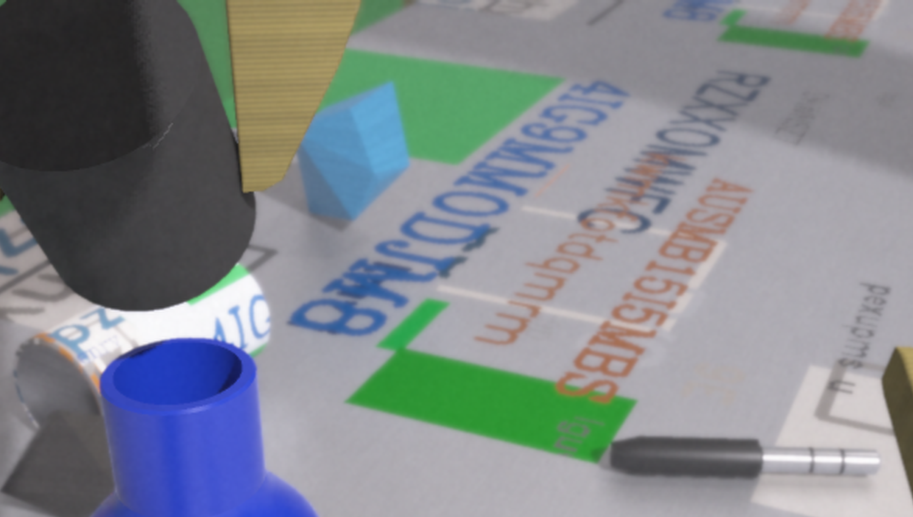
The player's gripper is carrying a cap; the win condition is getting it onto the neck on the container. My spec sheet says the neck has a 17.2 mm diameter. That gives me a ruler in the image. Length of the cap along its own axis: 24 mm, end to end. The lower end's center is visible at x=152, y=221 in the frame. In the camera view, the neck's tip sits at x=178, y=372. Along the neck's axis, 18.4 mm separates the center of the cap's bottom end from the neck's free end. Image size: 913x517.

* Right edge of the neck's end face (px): x=256, y=362
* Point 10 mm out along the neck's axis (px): x=168, y=291
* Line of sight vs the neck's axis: 61 degrees
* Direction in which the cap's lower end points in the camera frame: [0.05, 0.45, 0.89]
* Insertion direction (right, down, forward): [-0.01, 0.87, 0.50]
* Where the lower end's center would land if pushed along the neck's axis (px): x=171, y=375

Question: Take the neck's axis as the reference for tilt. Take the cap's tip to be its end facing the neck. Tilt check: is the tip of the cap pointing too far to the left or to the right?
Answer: right

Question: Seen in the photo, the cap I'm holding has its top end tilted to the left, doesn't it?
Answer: Yes

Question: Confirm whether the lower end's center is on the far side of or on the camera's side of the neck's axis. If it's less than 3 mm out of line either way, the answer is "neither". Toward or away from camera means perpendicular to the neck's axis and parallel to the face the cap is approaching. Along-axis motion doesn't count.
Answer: neither

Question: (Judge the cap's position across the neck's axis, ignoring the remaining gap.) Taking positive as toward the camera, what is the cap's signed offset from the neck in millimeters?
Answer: +0.6 mm

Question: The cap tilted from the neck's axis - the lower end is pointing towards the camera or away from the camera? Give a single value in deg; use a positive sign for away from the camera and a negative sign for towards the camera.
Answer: 32

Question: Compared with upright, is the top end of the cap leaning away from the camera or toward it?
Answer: toward

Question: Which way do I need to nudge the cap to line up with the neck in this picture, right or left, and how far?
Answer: Right, 0.7 mm

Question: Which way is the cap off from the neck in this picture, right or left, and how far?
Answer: Left, 0.7 mm
